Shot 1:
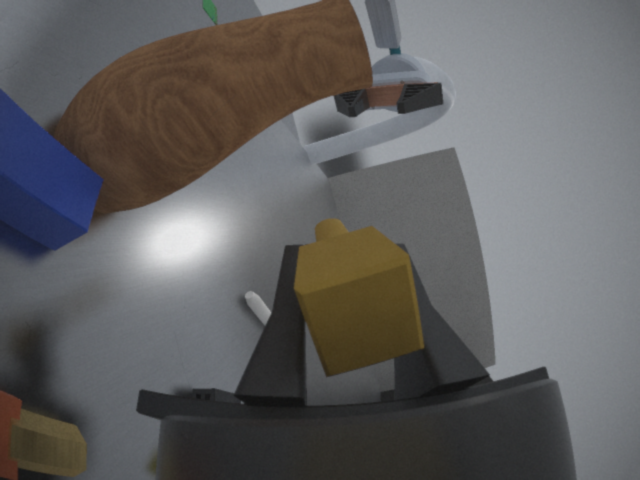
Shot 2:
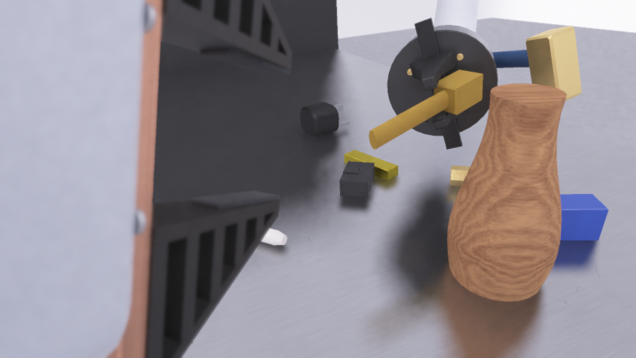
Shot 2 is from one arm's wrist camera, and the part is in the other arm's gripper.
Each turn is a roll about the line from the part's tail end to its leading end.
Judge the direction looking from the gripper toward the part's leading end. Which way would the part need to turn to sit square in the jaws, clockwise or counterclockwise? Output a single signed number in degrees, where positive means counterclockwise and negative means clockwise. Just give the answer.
-16

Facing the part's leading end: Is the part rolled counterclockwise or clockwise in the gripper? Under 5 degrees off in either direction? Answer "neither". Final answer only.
clockwise

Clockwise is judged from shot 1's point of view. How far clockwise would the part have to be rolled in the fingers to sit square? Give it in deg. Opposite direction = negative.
16

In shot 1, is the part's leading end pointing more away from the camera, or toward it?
away
